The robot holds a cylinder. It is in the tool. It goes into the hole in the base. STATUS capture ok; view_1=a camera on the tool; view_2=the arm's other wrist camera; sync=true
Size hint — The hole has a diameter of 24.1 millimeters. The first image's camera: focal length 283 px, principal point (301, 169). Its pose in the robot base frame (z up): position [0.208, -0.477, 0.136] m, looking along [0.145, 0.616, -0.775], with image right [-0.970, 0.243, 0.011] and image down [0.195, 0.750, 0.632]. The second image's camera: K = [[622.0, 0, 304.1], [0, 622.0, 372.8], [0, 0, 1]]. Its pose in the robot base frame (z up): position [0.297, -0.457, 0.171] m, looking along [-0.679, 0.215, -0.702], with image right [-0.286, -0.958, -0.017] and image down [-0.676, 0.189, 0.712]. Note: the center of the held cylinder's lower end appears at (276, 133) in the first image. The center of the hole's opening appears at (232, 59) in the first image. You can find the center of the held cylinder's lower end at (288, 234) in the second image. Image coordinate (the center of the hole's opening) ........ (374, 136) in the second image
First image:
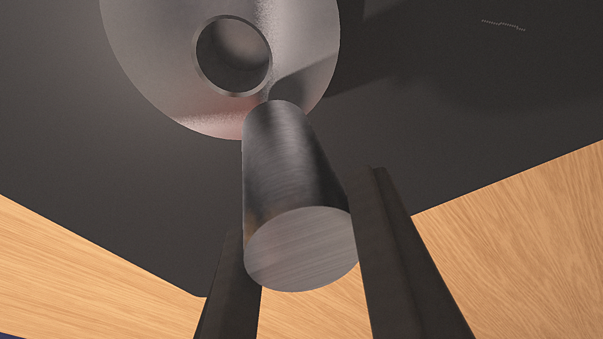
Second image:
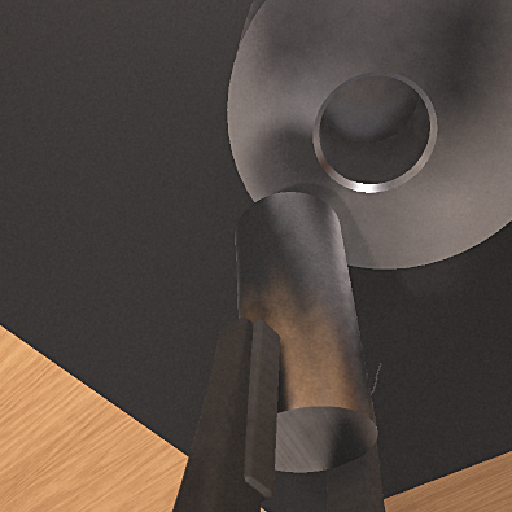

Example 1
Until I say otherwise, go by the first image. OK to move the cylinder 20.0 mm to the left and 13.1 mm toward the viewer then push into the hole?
No. Tilt the cylinder's rear end 7.2° to the left and 8.8° away from the viewer, pivoting on its tip. Then make that move, and push it straight in.
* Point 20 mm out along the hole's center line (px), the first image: (219, 83)
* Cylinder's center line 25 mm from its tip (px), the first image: (287, 175)
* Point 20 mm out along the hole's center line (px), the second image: (381, 182)
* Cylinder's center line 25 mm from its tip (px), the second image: (298, 323)
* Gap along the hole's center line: 15.0 mm
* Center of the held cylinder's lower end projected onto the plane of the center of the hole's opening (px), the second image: (290, 199)
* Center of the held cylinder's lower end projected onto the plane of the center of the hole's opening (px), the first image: (278, 111)
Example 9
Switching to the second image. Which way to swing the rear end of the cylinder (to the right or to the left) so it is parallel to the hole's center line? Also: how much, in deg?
5.7° left
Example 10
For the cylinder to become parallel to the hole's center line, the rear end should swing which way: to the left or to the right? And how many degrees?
5.7° left
